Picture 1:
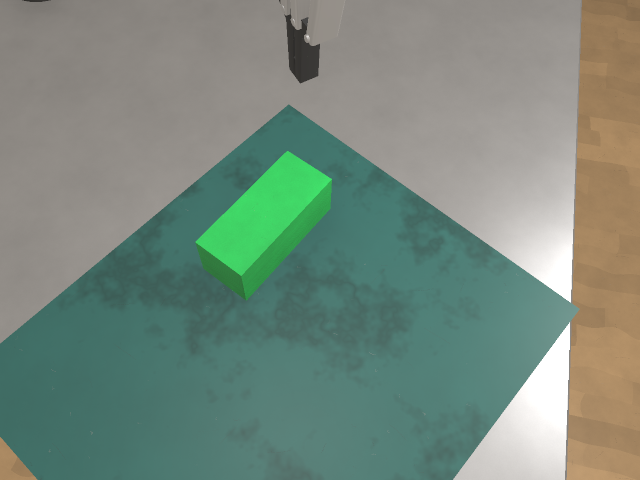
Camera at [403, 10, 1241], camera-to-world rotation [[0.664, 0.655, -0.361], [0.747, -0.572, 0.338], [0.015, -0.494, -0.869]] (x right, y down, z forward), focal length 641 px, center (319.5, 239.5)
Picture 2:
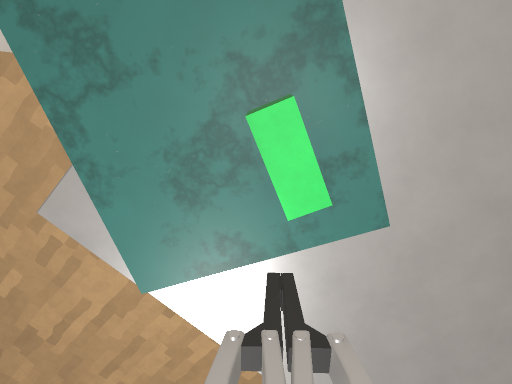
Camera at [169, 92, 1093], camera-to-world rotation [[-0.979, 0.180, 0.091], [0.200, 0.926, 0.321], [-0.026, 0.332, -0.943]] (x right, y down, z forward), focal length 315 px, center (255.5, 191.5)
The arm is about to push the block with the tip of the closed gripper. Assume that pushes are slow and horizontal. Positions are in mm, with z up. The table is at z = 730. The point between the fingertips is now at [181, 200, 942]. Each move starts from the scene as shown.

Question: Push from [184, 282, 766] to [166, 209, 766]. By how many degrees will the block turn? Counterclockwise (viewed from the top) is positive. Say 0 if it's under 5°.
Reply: 0

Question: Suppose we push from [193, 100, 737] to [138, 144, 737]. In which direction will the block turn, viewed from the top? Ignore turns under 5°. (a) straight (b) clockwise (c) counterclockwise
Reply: b

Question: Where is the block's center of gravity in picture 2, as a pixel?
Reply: [289, 157]
